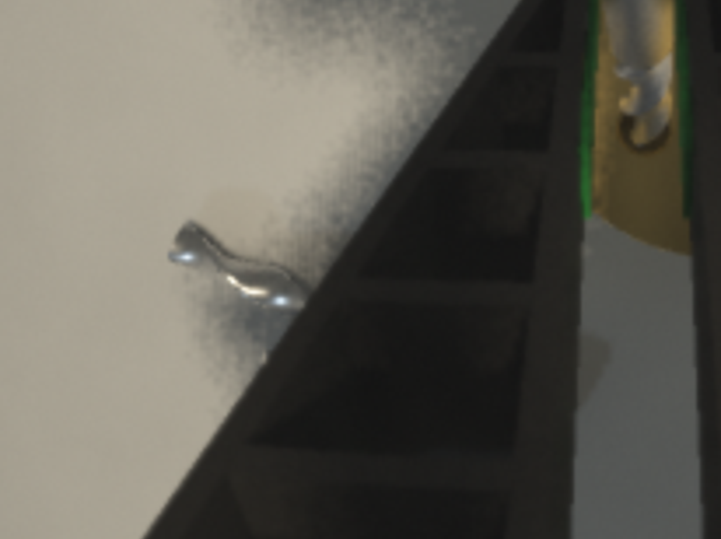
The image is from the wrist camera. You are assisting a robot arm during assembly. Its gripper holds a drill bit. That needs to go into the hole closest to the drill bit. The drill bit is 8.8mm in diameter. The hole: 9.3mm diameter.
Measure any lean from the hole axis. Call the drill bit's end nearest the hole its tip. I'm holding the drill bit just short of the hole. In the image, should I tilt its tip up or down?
Up

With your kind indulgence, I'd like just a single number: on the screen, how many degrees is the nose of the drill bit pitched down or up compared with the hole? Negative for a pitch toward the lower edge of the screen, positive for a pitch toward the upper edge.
-6.7°

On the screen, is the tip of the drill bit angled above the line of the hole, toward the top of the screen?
No
